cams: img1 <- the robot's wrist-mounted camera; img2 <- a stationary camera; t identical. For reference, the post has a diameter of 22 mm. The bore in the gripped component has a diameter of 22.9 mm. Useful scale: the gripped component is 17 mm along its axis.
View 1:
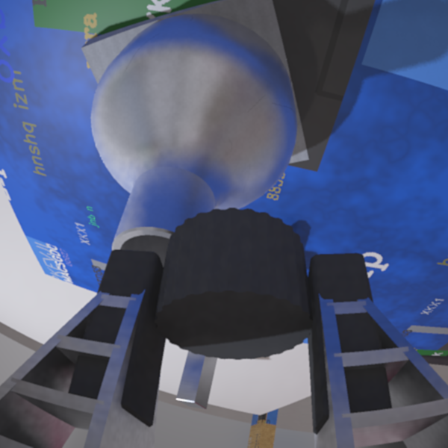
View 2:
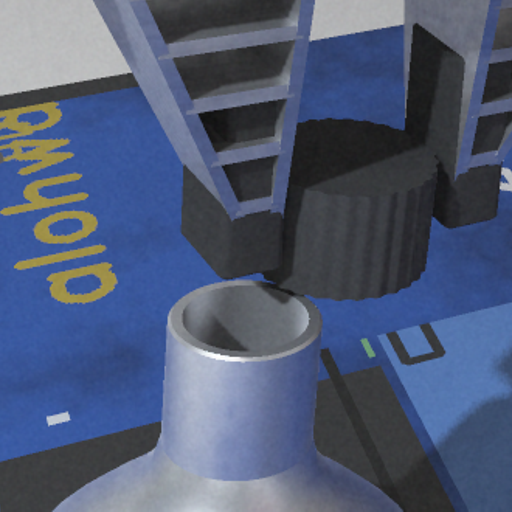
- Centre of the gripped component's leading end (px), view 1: (235, 255)
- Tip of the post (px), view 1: (158, 261)
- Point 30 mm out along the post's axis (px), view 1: (133, 390)
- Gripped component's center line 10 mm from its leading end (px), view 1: (234, 298)
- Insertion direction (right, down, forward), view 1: [-0.02, -0.61, 0.79]
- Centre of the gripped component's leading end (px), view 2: (338, 255)
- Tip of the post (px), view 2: (246, 317)
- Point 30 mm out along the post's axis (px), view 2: (259, 128)
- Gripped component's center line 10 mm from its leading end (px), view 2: (344, 196)
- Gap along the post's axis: 2.9 mm
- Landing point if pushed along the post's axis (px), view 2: (336, 272)
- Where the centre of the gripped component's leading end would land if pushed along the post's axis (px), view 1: (236, 244)
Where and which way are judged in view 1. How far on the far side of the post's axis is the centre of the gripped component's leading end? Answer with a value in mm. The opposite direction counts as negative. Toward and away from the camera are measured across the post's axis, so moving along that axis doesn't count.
-10.4
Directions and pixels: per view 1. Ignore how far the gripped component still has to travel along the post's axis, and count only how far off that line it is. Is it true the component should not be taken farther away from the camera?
No
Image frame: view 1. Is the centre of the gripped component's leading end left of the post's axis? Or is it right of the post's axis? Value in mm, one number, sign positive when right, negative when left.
15.8
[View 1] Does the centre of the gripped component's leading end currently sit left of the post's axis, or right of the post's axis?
Right
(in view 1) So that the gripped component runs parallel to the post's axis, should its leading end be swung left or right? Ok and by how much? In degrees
1° right
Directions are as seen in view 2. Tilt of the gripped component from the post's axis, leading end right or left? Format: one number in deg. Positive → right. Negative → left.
-1
